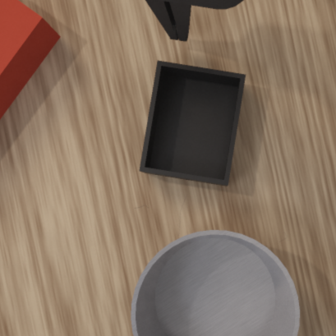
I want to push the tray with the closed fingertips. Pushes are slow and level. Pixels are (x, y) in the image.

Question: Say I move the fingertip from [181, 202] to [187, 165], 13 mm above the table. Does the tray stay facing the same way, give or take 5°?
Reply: Yes.

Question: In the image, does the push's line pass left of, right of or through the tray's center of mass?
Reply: Through it

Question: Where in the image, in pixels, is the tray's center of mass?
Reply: [193, 126]

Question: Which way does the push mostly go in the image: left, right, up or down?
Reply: up
